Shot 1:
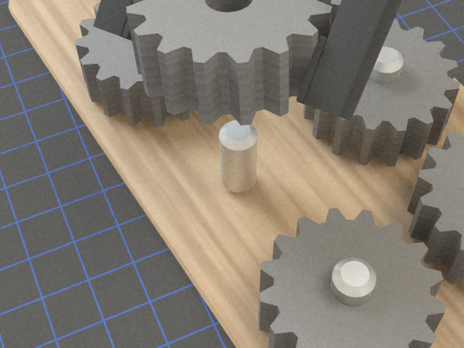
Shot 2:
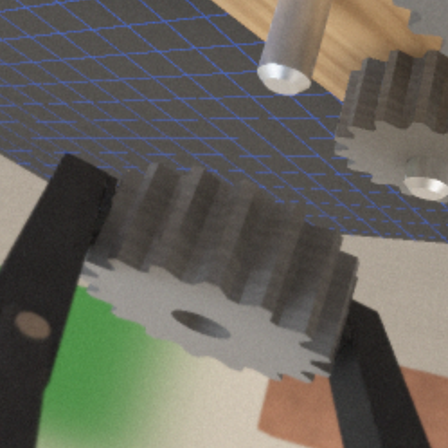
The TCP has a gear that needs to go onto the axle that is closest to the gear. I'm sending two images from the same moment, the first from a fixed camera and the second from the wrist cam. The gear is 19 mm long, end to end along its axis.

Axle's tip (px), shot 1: (238, 130)
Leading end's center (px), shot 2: (235, 232)
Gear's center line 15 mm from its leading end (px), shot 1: (230, 11)
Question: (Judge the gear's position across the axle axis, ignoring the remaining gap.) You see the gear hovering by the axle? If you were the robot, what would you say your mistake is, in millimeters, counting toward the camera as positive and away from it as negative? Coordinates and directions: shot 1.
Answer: +1.4 mm
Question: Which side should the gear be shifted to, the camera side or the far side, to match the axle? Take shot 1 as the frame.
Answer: The far side, 1.4 mm.
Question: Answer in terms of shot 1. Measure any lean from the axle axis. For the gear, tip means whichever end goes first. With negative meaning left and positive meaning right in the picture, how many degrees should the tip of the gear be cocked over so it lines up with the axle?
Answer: -2.5°
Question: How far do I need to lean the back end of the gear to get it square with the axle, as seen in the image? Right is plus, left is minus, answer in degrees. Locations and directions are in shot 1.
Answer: 2.5°
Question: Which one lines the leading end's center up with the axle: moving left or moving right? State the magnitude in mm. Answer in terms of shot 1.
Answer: Right, 1.2 mm
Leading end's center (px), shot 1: (233, 59)
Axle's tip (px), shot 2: (281, 86)
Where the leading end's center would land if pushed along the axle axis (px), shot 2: (276, 88)
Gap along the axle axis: 31.6 mm
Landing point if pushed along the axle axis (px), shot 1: (234, 134)
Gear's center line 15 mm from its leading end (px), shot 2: (208, 305)
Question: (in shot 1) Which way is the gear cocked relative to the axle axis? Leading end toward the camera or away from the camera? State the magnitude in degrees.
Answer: Toward, 7.7°
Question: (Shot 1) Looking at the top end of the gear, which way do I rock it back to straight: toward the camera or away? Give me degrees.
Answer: Toward the camera, 7.7°
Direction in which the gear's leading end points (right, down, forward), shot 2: [0.35, -0.79, 0.51]
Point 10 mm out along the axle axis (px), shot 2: (268, 130)
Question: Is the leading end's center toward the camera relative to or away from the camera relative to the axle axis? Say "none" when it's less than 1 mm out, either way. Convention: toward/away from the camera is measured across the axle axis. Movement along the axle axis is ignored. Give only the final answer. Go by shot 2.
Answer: Away
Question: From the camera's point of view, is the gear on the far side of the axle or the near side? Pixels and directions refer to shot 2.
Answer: The far side
